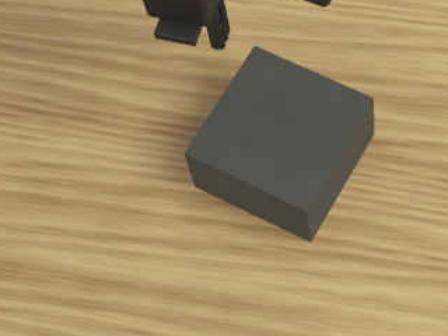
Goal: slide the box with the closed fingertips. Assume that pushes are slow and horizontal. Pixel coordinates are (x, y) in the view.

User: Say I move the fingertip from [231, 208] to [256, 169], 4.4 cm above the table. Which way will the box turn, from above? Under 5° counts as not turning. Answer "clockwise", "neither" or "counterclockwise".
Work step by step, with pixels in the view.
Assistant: In the view, it goes mostly up.
The center of mass is at [282, 143]. Projected to the push's height, it's at [280, 129].
The push's line passes through the center of mass.
Pushing up, through the center of mass, slides it with almost no turn.
Answer: neither
